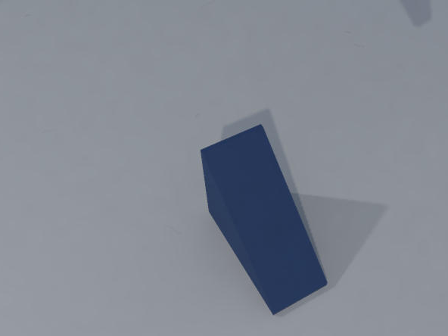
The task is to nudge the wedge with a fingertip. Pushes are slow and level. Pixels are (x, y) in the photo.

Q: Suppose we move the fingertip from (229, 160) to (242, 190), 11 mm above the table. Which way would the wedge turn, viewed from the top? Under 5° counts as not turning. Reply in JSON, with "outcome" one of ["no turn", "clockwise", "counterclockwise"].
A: {"outcome": "no turn"}
